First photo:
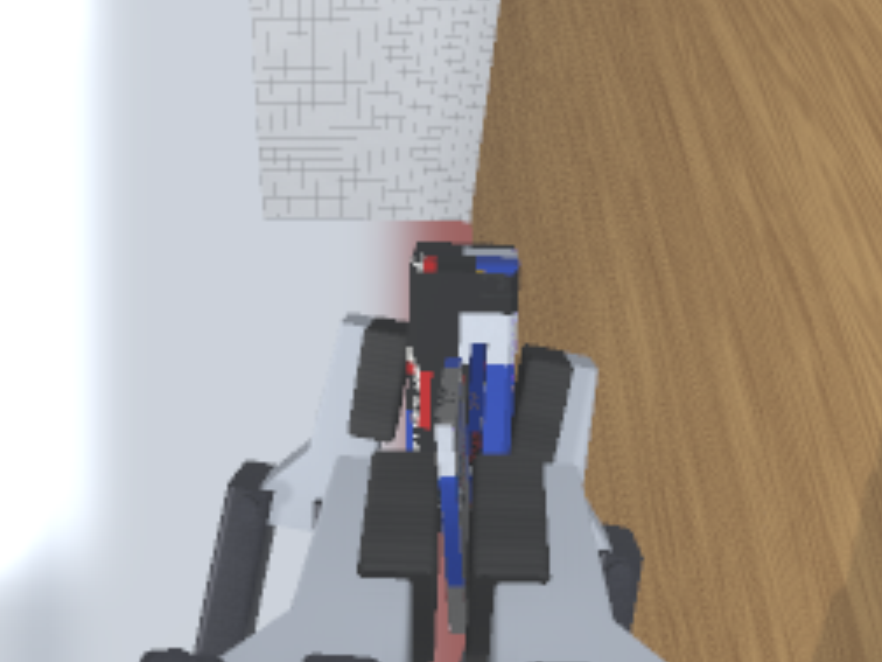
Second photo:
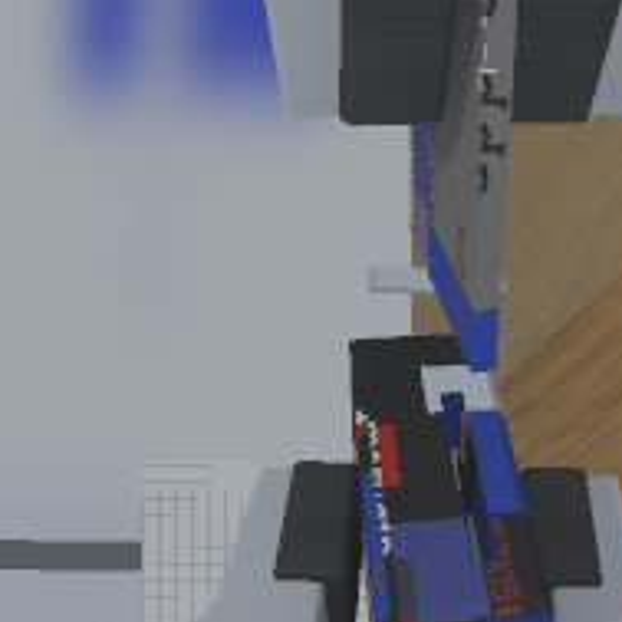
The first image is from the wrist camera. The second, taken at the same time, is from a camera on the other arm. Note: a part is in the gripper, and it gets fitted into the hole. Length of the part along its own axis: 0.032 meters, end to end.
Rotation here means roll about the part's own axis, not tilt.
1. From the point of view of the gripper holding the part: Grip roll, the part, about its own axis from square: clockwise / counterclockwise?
counterclockwise
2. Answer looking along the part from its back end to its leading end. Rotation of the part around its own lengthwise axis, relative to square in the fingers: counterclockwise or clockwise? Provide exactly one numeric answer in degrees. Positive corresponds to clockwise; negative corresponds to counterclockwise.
-6
